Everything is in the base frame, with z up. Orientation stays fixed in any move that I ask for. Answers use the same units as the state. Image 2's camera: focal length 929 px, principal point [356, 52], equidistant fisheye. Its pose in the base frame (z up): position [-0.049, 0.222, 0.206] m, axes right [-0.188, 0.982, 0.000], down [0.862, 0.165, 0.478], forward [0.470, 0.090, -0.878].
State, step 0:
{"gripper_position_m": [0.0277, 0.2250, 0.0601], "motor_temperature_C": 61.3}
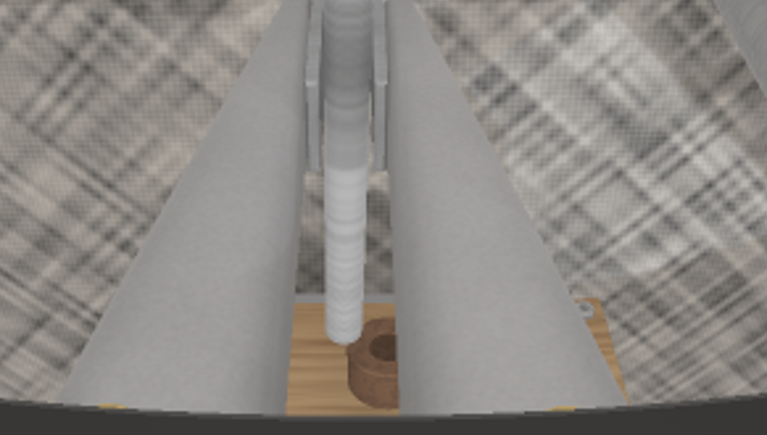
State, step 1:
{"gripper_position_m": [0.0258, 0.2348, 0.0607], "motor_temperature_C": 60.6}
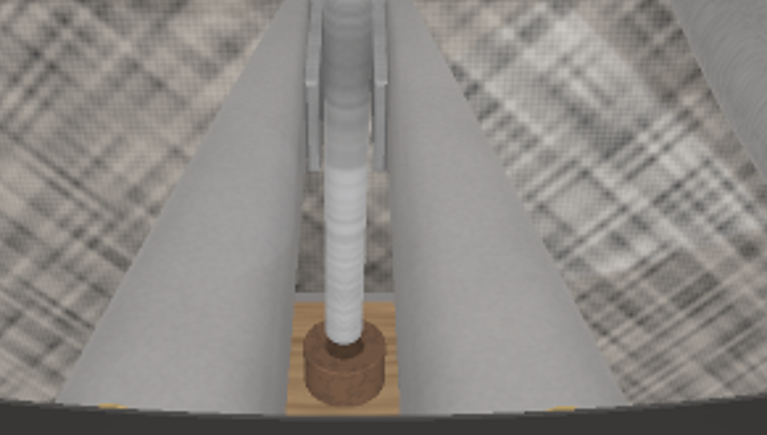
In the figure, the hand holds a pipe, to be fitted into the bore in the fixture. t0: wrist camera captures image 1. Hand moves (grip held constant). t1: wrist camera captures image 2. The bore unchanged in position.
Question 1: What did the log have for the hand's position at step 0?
[0.0277, 0.2250, 0.0601]
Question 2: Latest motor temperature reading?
60.6 C
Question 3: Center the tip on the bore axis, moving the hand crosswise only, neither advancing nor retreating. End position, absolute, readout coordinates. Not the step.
[0.0258, 0.2349, 0.0595]
